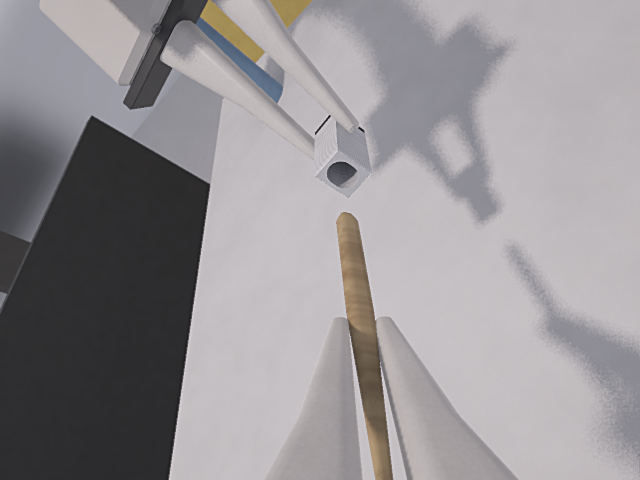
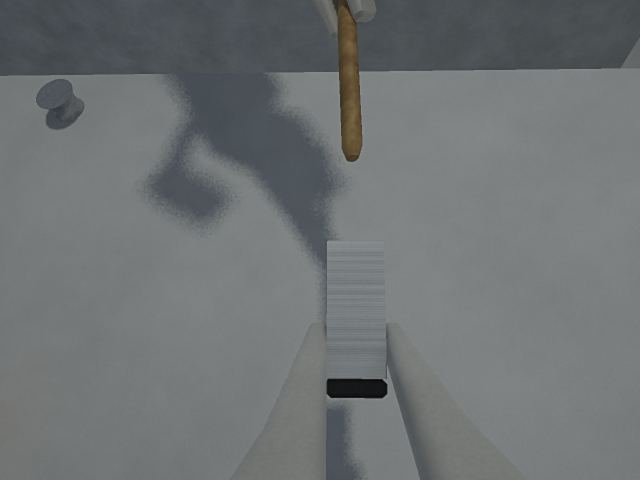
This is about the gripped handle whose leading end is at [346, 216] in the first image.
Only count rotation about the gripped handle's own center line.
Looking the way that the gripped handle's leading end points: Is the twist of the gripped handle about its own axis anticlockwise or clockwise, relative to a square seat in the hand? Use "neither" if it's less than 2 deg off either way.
Clockwise
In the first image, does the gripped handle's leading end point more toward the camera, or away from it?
Away
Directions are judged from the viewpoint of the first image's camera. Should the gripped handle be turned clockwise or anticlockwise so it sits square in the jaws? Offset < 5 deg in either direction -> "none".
Anticlockwise
